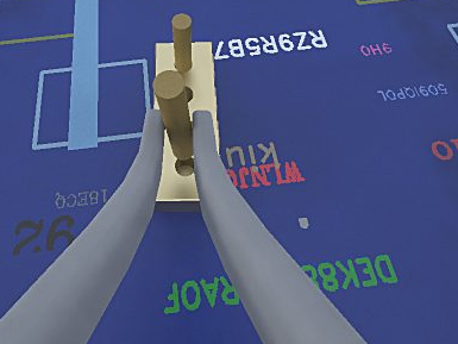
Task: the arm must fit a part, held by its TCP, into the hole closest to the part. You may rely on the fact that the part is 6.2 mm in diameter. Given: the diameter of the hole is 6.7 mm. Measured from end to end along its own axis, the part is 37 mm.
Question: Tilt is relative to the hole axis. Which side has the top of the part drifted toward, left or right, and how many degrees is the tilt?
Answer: Left, 3°
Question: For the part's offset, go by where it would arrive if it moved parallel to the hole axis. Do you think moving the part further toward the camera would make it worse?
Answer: Yes
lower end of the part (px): (183, 148)
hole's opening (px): (185, 165)
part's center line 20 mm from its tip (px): (176, 118)
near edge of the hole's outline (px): (185, 176)
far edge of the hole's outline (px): (184, 155)
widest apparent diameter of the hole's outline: 22 px
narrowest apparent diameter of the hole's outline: 21 px
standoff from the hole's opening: 22.3 mm
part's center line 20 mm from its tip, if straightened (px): (181, 118)
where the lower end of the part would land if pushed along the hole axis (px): (184, 172)
